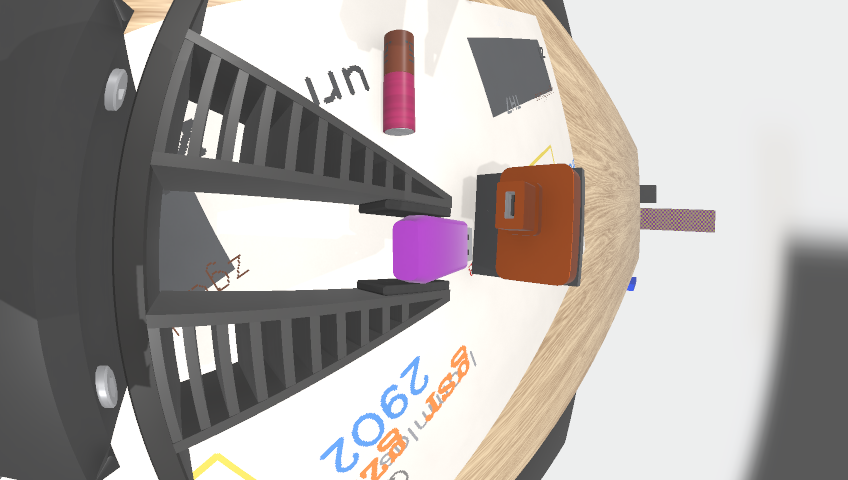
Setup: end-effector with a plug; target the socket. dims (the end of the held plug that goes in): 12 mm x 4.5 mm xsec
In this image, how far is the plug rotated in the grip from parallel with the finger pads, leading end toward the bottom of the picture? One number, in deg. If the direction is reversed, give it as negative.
-3
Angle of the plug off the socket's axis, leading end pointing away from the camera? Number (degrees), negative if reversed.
+20
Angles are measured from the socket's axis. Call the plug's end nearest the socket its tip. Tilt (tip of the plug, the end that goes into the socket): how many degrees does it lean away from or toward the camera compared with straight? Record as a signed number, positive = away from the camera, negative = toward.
20°
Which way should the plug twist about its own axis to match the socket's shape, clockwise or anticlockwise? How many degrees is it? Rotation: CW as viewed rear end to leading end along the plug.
clockwise, 3 degrees
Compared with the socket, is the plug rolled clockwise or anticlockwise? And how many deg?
anticlockwise, 3 degrees
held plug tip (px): (466, 244)
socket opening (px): (509, 204)
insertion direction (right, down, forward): [0.68, 0.04, 0.73]
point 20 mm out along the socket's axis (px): (487, 198)
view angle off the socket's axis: 28 degrees
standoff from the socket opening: 33.4 mm
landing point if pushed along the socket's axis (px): (507, 246)
